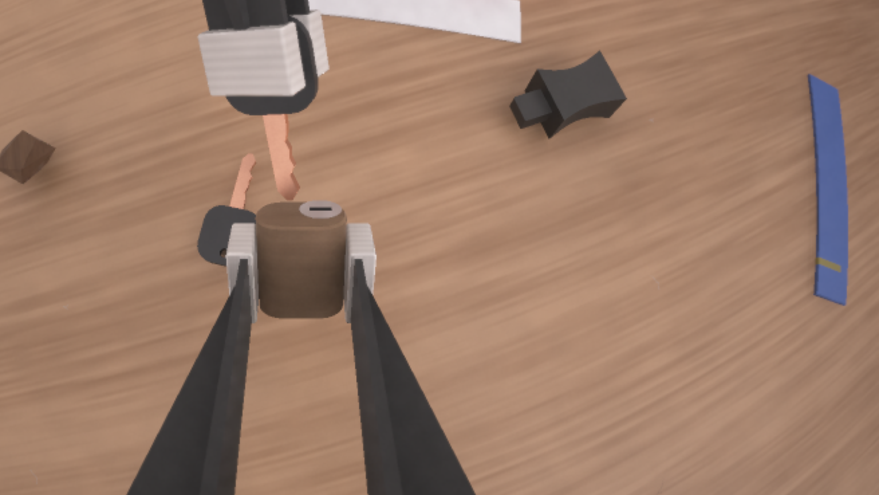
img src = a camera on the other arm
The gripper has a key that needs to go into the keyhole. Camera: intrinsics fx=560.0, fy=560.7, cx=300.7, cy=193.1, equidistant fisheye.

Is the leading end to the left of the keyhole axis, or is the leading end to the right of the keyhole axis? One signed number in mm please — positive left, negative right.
9
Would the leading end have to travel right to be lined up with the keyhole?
yes
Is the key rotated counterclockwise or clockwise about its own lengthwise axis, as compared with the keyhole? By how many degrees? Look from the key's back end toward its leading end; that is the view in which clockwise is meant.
Can't tell exactly from this view: probably between 39° clockwise and 10° clockwise. I'd look again from closer, or from another side.
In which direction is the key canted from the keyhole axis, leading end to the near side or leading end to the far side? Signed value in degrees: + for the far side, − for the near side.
4
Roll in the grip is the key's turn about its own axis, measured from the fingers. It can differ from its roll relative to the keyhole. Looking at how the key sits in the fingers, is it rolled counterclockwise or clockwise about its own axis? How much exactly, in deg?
Hard to tell from this view: probably between 5° counterclockwise and 34° counterclockwise. I'd look again from closer, or from another side.
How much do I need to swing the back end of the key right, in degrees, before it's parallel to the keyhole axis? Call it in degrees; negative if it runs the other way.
9
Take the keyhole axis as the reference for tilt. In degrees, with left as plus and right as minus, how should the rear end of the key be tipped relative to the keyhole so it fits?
-9°
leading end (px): (290, 198)
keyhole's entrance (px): (320, 209)
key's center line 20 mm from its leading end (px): (278, 133)
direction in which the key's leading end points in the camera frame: [0.16, 0.87, 0.46]
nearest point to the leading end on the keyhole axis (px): (320, 197)
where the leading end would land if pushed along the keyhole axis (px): (291, 210)
